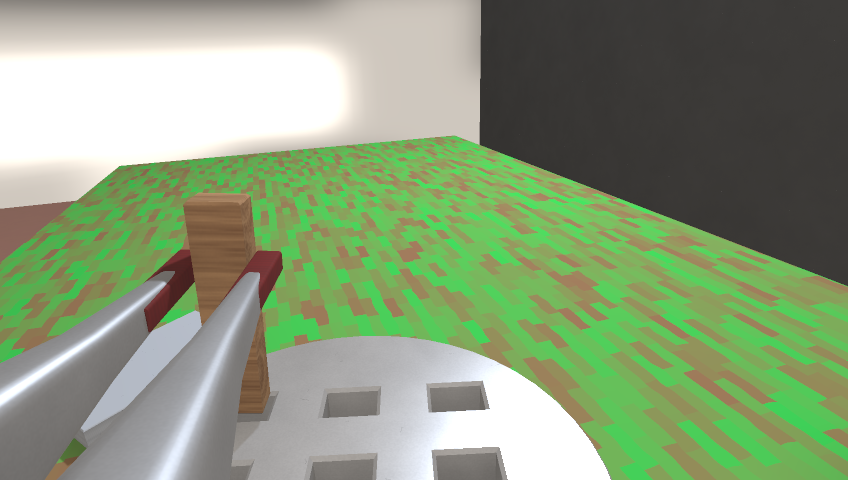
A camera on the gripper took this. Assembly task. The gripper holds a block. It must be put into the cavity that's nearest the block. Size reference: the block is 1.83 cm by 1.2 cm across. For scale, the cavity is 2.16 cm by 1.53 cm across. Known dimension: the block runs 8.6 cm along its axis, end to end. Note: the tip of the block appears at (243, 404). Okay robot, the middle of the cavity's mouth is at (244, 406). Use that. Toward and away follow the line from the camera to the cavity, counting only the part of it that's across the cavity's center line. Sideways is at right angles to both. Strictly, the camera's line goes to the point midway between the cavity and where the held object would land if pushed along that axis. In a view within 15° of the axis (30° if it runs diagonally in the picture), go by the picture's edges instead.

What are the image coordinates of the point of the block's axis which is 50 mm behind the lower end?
(229, 293)

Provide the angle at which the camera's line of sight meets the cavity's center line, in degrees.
53°

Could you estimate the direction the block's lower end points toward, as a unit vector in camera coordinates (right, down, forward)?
[-0.03, 0.93, 0.37]

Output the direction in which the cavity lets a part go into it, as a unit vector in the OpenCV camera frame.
[0.04, 0.93, 0.37]

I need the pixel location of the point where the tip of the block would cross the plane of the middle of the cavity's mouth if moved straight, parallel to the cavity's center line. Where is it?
(245, 412)

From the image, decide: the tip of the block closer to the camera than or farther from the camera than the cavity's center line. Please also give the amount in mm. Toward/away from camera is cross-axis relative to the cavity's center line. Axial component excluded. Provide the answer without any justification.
closer, 3.9 mm

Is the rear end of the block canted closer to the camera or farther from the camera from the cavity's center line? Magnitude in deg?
closer, 2°

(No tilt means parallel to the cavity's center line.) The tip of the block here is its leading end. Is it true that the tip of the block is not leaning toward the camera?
Yes

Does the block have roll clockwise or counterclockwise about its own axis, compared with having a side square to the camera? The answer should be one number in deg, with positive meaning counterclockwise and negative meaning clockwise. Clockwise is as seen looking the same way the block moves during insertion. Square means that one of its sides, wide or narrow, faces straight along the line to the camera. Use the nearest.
-21

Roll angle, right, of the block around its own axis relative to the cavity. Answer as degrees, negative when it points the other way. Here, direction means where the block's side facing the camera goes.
0

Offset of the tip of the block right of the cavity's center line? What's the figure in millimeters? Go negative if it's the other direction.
0.0
